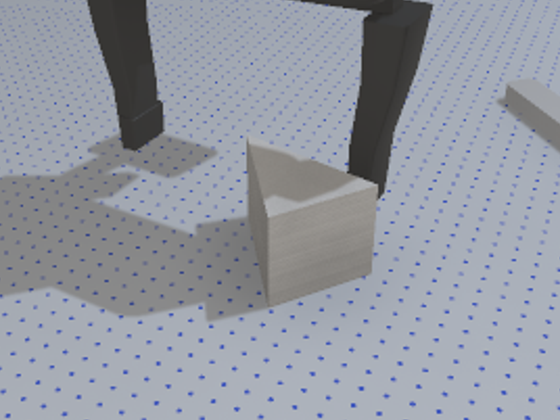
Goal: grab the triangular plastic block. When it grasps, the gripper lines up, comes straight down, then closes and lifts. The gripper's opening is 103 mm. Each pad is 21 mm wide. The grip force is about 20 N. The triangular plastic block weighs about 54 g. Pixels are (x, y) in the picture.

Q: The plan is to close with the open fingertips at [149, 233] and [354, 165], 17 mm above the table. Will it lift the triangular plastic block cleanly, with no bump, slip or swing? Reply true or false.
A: true
